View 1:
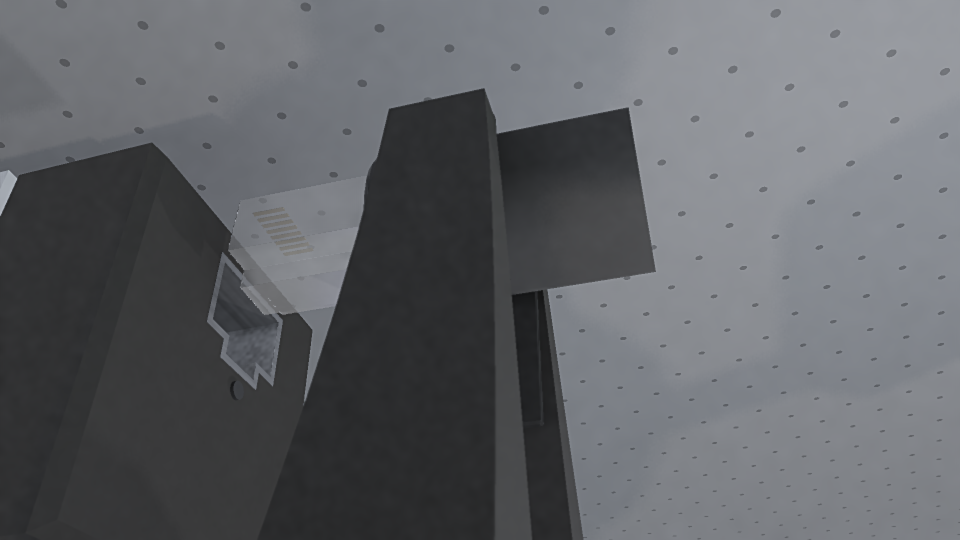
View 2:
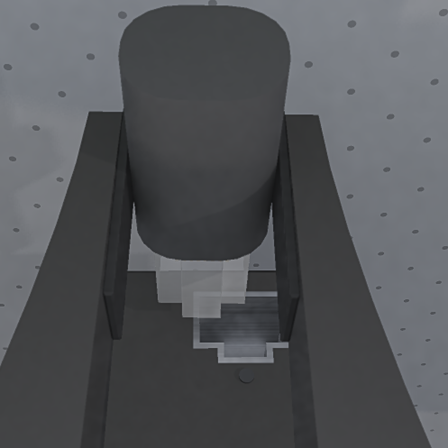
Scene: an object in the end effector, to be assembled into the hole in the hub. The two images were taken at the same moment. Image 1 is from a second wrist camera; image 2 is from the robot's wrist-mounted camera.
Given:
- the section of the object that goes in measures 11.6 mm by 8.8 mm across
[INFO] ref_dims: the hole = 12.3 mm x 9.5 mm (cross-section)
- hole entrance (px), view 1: (248, 321)
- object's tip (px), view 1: (259, 259)
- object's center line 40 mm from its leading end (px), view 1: (637, 191)
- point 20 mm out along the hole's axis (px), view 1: (419, 288)
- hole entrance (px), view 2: (243, 319)
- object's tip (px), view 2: (201, 283)
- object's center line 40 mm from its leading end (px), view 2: (204, 53)
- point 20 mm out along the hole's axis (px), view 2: (252, 231)
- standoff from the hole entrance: 4.1 mm
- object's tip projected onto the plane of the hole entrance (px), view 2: (201, 299)
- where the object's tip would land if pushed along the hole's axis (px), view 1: (225, 266)
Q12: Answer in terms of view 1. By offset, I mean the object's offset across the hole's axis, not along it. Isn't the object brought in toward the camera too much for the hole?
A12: Yes
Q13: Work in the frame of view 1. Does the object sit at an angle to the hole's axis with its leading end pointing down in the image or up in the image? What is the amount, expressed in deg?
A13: up, 1°
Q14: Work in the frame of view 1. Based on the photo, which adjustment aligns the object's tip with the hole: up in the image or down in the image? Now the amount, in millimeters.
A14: down, 6.3 mm
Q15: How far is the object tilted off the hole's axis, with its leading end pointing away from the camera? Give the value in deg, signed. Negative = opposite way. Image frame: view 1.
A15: 1
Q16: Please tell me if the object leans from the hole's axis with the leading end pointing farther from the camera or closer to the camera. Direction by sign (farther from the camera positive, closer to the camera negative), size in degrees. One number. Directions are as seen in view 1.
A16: 1
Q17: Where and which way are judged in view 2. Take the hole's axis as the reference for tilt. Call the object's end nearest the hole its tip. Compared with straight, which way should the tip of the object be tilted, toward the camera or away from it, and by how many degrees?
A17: Toward the camera, 2°
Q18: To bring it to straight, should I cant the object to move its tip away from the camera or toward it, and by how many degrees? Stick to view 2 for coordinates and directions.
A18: Tip toward the camera, 2°
